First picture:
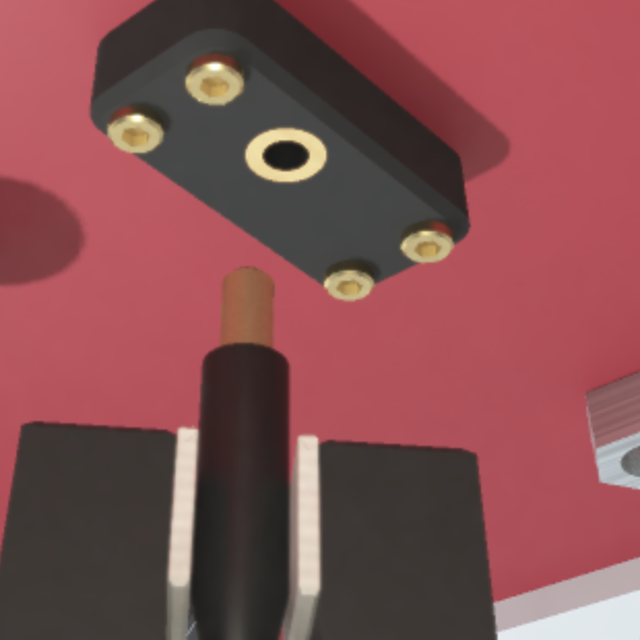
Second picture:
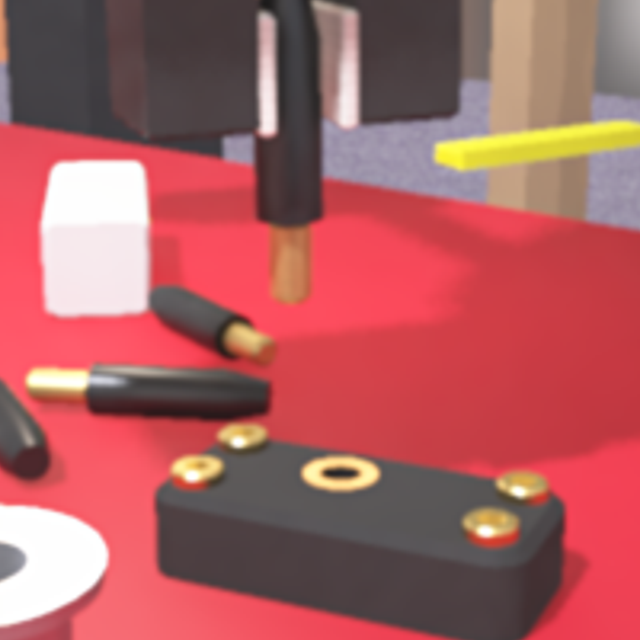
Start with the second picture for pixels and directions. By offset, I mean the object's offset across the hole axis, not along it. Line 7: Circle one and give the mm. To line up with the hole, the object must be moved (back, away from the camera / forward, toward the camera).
Forward, toward the camera, 3.9 mm
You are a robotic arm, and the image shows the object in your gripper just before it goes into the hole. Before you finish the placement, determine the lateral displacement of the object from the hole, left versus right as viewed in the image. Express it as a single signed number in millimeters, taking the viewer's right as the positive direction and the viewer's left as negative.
-6.5 mm
